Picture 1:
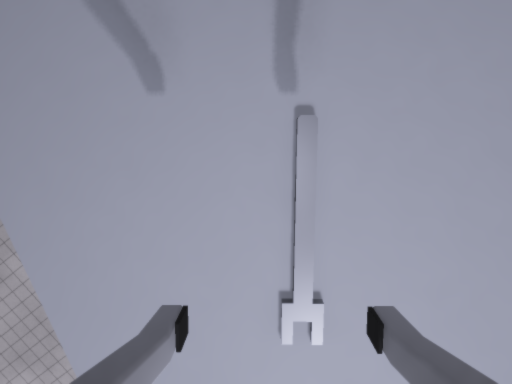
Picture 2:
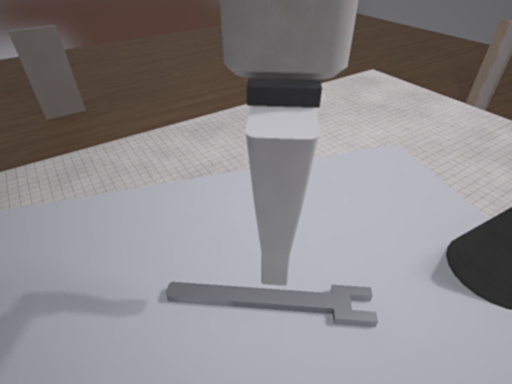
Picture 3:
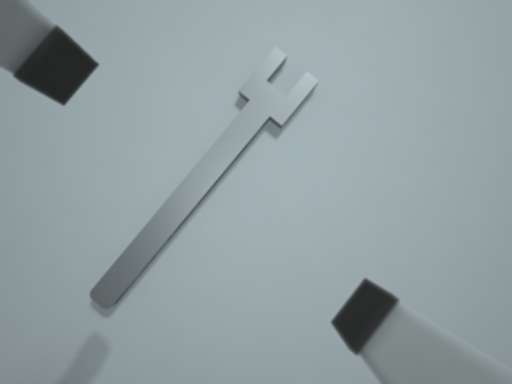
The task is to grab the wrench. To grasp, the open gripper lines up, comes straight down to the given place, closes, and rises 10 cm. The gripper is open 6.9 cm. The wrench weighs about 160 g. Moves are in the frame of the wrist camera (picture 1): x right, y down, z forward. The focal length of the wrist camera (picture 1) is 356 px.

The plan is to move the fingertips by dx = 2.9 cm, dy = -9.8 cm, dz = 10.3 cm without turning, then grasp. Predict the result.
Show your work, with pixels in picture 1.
Open fingertips: [260, 120] and [362, 120]
Their height above the table: 0.3 cm
Way in: clear.
The fingers overlap it by 0.5 cm from their tips.
Width at the pads: 1.3 cm
Once gripped, the pads press on it head-on.
Weight: about 160 g
Center of mass: [303, 244], 8.6 cm horizontally from the middle of where it's gripped
The pads can hold that.
Answer: It's held firmly, and lifts cleanly.
